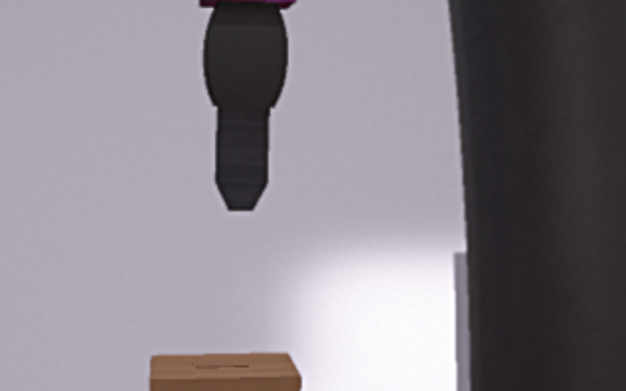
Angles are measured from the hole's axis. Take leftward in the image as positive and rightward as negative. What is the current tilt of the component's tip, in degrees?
2°

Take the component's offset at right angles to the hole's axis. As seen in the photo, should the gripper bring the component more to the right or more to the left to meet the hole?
It should bring it more to the left.

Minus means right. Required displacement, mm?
2.4 mm
